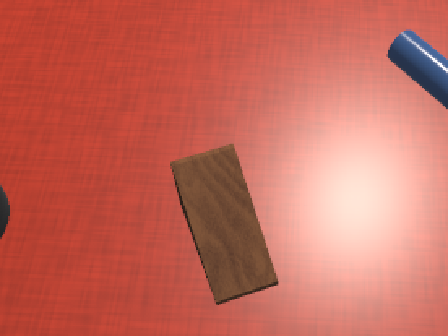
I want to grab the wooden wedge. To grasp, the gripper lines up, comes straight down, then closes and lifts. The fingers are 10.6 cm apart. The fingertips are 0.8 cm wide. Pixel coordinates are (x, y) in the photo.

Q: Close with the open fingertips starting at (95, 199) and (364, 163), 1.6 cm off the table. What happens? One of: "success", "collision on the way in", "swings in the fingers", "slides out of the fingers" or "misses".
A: success
